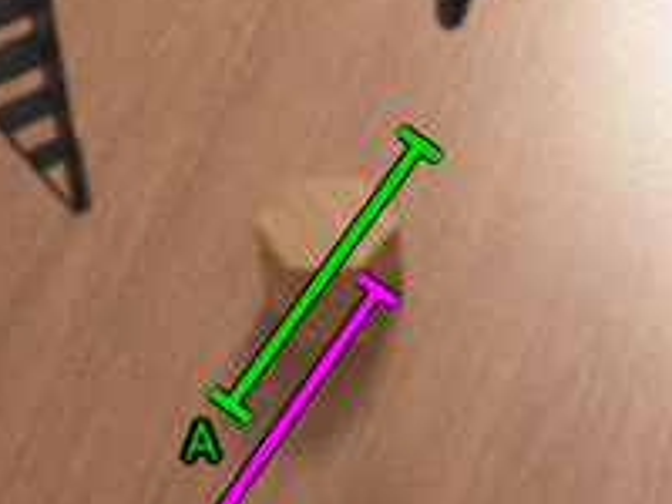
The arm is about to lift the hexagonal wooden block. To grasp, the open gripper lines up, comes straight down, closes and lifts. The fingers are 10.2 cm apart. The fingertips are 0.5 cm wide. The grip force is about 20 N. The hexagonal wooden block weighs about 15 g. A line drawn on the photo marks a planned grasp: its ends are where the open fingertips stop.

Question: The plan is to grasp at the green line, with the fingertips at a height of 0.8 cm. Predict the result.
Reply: It's held firmly, and lifts cleanly.
